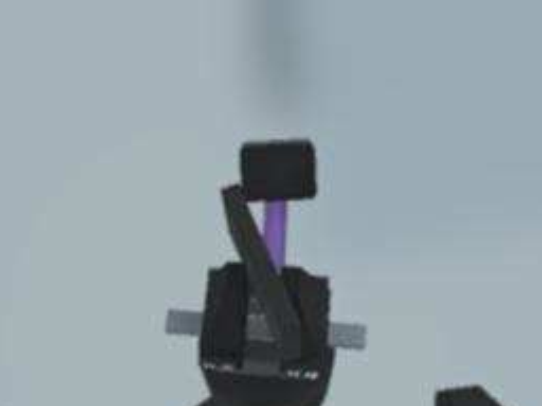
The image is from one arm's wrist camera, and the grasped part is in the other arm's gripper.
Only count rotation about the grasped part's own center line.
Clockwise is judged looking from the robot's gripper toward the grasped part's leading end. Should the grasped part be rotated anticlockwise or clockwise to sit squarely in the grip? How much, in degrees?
anticlockwise, 27°
